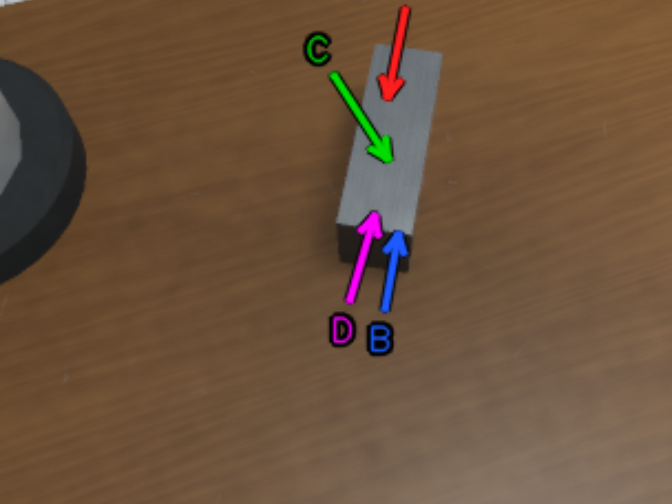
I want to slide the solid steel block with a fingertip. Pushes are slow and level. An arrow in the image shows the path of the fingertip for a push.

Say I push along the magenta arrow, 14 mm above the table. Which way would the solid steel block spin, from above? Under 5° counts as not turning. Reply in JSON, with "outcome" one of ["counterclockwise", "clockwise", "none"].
{"outcome": "none"}

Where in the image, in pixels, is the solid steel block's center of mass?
(391, 156)

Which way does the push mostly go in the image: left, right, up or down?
up
